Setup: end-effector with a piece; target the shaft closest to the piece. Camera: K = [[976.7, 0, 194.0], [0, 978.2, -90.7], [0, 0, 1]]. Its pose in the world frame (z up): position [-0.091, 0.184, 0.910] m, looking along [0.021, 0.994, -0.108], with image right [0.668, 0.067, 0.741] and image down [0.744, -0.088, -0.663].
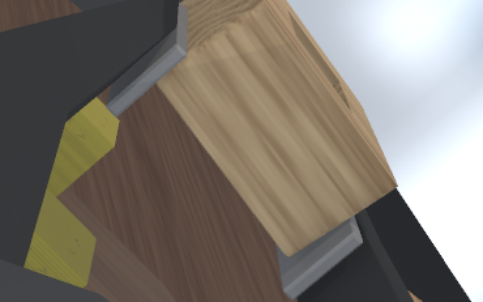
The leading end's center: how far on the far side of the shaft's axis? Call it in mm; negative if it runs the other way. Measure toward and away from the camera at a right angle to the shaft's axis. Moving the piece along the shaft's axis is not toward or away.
2.8
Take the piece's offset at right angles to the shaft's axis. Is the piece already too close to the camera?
No
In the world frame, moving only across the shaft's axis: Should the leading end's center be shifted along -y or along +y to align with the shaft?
-y
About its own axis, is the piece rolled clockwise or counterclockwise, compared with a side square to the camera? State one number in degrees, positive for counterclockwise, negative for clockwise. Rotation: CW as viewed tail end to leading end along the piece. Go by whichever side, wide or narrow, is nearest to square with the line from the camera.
19
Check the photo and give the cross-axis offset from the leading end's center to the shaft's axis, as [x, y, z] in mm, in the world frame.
[-4.7, -1.9, 0.0]
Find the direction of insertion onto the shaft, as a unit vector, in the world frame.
[0.00, 0.00, -1.00]
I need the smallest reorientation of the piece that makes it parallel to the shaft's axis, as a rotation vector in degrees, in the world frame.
[0, -7, 0]
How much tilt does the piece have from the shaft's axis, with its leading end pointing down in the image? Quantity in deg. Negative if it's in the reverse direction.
-6
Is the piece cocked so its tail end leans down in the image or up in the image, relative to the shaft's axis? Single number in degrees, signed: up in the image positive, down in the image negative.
-6
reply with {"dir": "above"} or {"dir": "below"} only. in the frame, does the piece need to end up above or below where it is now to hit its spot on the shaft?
{"dir": "above"}
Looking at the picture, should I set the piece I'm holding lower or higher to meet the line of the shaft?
higher
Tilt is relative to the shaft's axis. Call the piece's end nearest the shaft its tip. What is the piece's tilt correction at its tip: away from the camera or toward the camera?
The tip needs 2° away from the camera.
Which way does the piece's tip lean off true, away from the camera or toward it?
Toward
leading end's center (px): (219, 126)
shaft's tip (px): (61, 229)
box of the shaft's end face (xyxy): [23, 179, 96, 284]
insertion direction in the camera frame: [-0.74, 0.66, 0.11]
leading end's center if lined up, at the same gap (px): (200, 109)
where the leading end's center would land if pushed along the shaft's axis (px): (81, 244)
